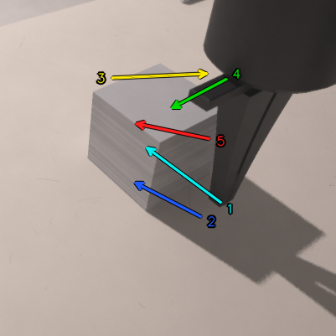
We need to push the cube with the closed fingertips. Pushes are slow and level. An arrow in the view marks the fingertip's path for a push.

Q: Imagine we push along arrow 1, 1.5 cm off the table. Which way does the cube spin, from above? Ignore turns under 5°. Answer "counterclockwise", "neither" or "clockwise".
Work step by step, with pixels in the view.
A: The push goes from [220, 202] to [147, 148].
In the view, it goes mostly left.
The center of mass is at [153, 134]. Projected to the push's height, it's at [150, 150].
The push's line passes through the center of mass.
Pushing left, through the center of mass, slides it with almost no turn.
Answer: neither
